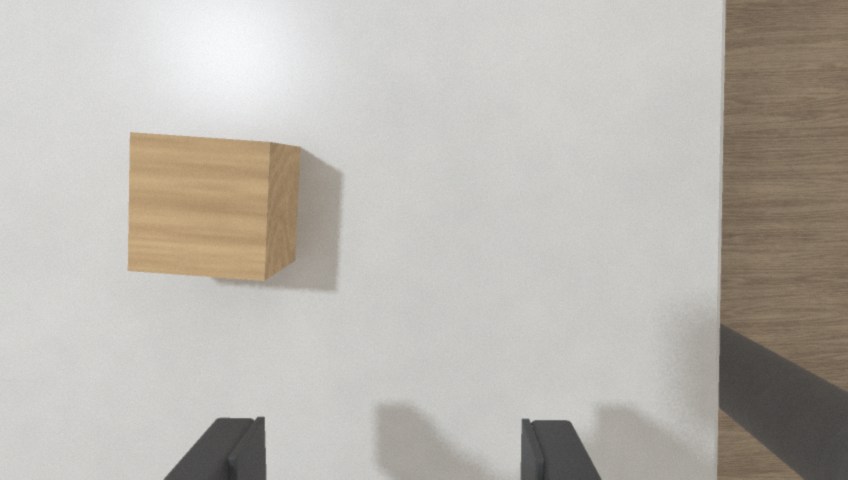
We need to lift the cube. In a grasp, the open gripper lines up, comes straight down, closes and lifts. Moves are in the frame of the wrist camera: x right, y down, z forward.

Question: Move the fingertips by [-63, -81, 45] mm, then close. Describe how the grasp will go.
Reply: It's held firmly, and lifts cleanly.
